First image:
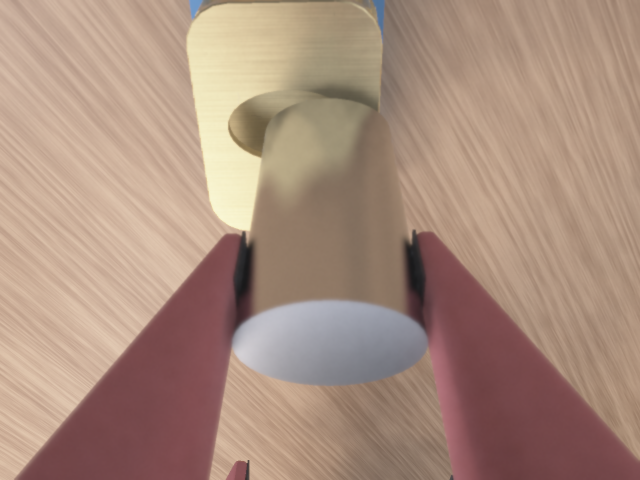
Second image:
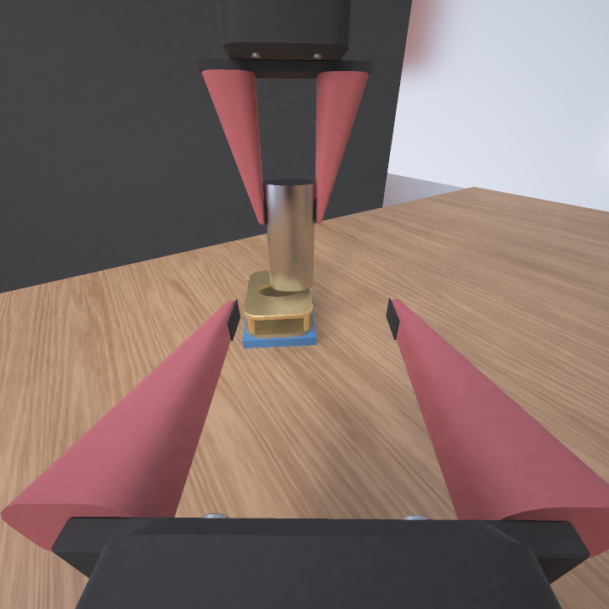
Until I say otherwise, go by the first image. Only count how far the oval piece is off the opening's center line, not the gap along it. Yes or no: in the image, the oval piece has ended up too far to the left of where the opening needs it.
No
